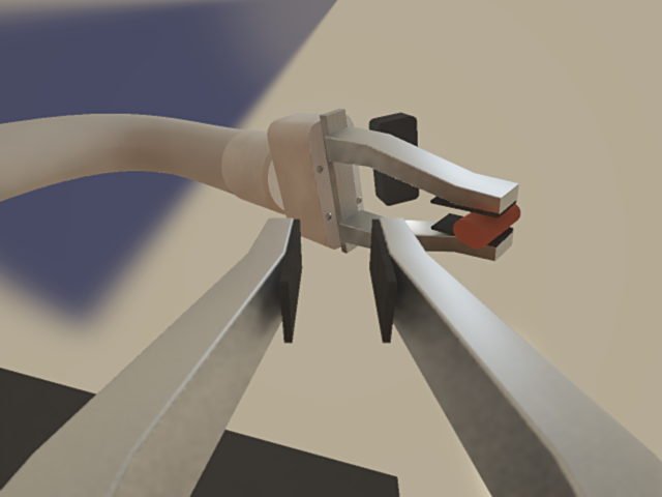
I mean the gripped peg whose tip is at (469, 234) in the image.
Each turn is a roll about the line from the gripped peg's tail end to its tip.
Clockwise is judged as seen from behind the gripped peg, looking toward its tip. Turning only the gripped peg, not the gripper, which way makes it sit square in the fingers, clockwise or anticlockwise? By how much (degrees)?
Clockwise, 18 degrees
